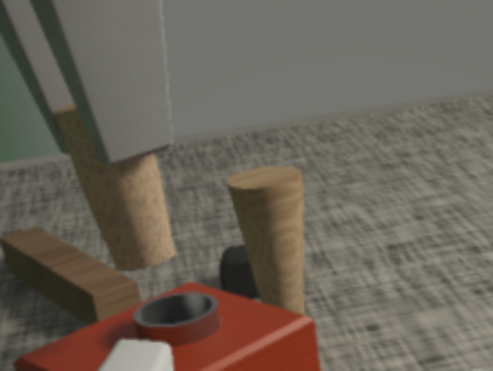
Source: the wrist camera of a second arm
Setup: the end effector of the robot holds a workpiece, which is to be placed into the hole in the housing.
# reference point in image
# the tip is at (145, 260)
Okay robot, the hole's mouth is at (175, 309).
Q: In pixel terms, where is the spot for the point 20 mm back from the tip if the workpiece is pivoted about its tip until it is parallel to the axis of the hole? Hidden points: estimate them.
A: (130, 187)
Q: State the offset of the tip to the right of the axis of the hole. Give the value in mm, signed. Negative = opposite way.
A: -5.2
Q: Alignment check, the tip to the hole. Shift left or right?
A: right
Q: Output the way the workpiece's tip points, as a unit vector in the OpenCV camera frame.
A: [0.21, 0.90, 0.39]
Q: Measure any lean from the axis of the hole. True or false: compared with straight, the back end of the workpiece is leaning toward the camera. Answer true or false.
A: false
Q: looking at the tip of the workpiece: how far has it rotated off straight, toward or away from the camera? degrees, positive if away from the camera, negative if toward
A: -5.4°
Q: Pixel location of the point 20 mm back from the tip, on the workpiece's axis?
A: (122, 187)
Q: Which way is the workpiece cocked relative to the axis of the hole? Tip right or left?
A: right
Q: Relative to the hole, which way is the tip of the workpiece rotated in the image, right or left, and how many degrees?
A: Right, 5.2 degrees
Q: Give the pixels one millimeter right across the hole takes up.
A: 3.7
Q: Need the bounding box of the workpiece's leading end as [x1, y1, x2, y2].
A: [116, 250, 174, 271]
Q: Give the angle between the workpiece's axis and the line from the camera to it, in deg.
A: 76.5 degrees
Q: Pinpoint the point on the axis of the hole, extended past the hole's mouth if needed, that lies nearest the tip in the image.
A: (165, 257)
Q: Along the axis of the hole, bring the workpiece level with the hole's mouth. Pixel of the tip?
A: (156, 311)
